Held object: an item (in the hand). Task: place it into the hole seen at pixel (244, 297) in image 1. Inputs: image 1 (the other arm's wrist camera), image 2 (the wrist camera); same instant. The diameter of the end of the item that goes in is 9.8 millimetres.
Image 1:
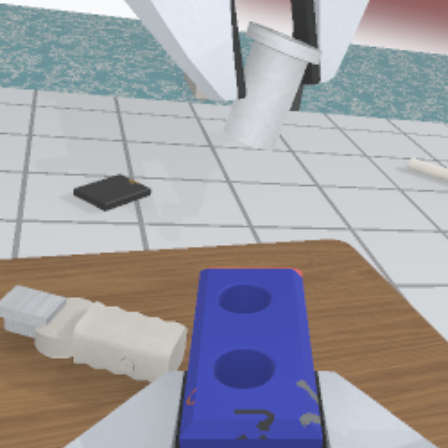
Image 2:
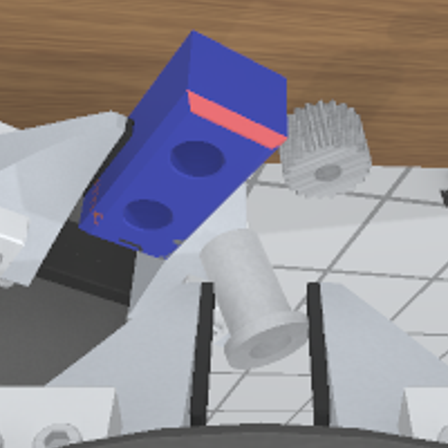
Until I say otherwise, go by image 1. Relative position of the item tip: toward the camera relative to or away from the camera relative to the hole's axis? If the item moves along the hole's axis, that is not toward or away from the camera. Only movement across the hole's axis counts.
Away
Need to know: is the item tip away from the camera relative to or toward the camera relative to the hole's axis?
Away
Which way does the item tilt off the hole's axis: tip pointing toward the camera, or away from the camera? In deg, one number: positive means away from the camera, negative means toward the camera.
-7
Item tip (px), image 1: (249, 139)
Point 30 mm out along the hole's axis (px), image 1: (243, 144)
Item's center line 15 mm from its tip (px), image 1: (279, 55)
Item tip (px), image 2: (229, 247)
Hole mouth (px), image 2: (196, 160)
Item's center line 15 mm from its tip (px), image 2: (263, 329)
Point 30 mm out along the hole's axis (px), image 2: (187, 296)
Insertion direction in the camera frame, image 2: [0.00, -0.79, 0.61]
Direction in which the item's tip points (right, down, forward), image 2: [-0.36, -0.79, 0.49]
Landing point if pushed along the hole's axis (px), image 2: (233, 126)
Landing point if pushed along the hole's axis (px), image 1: (249, 266)
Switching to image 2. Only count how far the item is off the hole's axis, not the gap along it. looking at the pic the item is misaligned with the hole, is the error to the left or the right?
to the right
